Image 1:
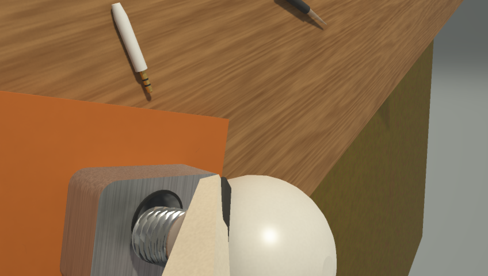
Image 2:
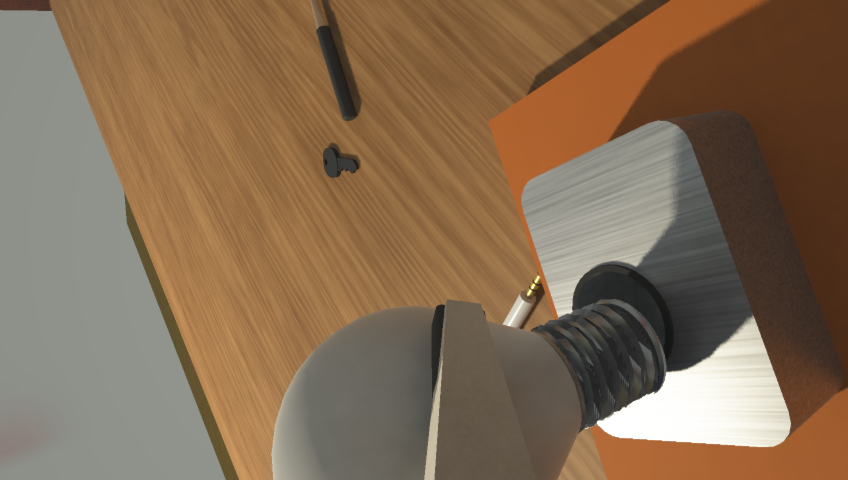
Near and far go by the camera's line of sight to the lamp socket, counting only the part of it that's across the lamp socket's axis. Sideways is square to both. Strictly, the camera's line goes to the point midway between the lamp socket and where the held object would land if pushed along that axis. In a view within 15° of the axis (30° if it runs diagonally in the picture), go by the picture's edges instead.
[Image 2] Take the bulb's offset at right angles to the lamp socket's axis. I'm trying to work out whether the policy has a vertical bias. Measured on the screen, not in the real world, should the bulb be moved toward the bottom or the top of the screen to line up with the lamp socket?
Top

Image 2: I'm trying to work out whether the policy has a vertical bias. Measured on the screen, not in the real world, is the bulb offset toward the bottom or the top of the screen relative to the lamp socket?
Bottom

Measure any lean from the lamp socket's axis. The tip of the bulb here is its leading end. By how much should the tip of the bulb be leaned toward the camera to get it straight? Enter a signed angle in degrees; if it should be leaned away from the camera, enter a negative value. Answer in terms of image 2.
-11°

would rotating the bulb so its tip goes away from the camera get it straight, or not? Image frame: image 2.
yes

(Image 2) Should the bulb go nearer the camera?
No
